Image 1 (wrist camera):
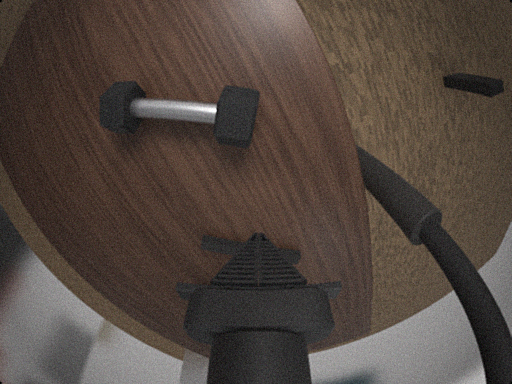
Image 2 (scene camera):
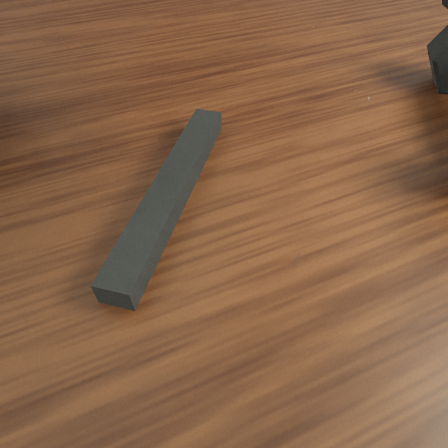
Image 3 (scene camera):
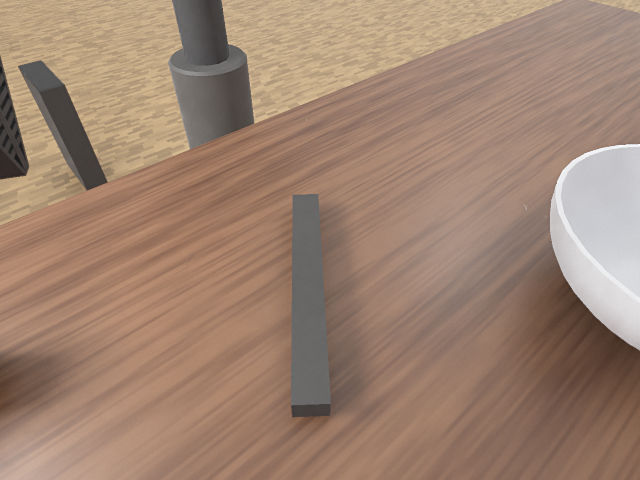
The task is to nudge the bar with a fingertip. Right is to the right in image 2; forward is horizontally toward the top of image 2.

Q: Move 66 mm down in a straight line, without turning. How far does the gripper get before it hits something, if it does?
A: All the way
